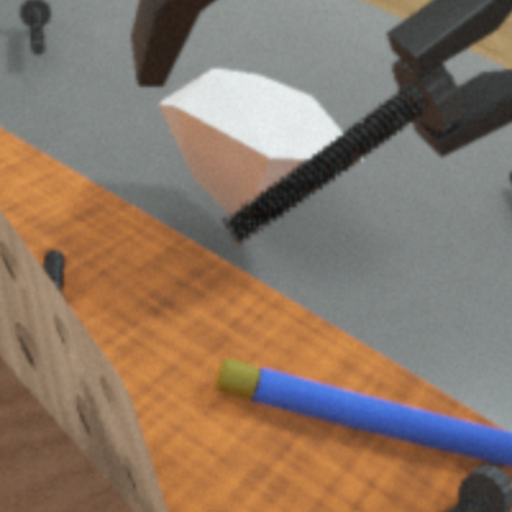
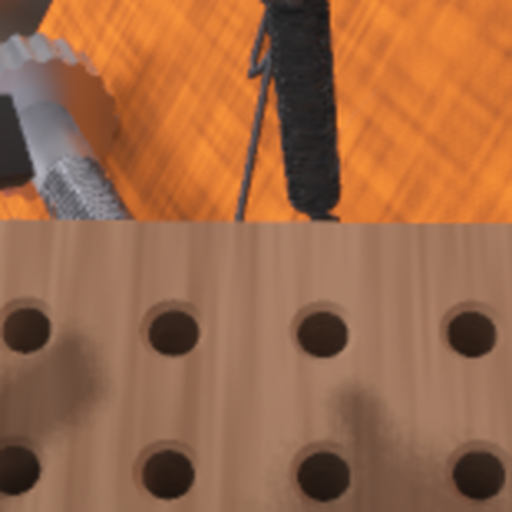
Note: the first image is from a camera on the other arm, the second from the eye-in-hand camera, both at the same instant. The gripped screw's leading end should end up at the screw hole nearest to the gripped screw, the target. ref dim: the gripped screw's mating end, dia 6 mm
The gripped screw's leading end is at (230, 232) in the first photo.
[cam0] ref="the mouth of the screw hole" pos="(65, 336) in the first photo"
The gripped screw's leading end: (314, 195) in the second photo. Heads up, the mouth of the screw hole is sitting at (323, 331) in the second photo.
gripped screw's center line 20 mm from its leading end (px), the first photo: (327, 164)
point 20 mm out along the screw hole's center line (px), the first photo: (171, 282)
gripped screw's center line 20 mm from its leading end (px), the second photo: (304, 82)
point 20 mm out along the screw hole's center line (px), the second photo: (327, 262)
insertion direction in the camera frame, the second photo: [-0.01, 0.53, 0.84]
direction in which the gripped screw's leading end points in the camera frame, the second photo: [0.06, 0.60, 0.80]
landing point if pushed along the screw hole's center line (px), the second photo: (309, 316)
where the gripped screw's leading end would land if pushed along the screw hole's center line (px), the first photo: (58, 322)
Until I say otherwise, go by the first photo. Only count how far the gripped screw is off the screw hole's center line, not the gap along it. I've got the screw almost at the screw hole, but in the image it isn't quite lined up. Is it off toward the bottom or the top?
top
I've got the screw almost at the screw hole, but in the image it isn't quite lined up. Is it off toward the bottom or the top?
top
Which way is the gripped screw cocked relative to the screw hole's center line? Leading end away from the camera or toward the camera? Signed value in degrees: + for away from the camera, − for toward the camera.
-1
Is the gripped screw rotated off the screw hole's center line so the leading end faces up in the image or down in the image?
down
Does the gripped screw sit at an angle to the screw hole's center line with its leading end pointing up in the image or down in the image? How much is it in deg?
down, 6°
